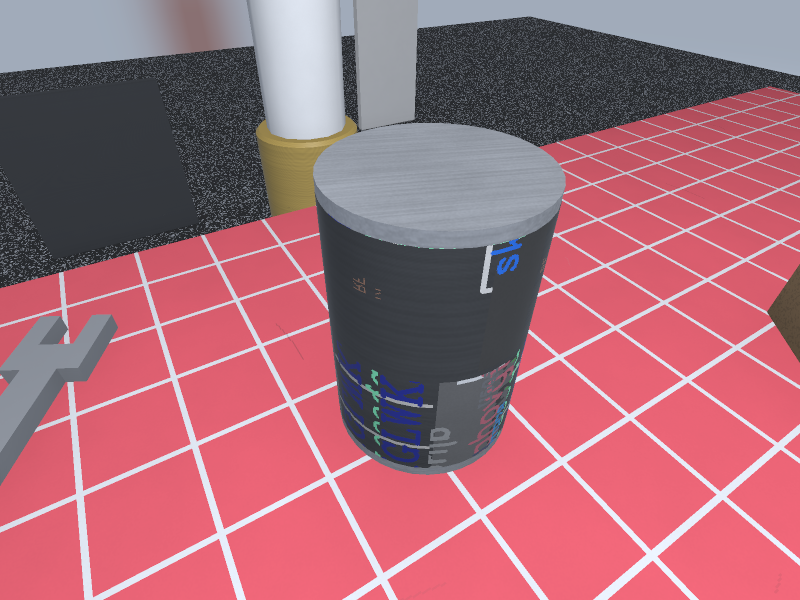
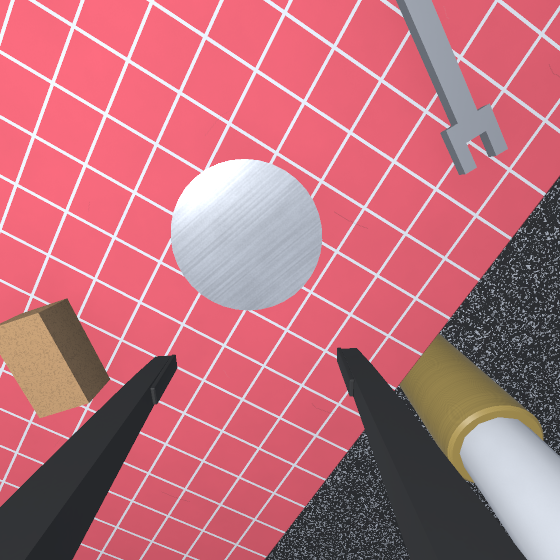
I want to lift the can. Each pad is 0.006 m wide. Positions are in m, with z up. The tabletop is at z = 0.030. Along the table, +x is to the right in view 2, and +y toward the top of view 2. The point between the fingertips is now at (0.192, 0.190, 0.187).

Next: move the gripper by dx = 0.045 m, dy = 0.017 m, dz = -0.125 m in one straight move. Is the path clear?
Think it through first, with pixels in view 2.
Path of the gripper's tip: (256, 357) to (327, 252)
Height above the table: 0.157 m to 0.032 m
After 0.051 m, a finger hits the can at (234, 308).
Answer: No.

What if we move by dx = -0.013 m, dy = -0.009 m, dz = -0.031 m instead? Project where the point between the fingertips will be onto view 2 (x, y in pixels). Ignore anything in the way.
(234, 343)

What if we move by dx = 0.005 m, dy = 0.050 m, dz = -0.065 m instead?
(271, 214)

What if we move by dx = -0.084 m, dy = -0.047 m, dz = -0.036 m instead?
(102, 405)
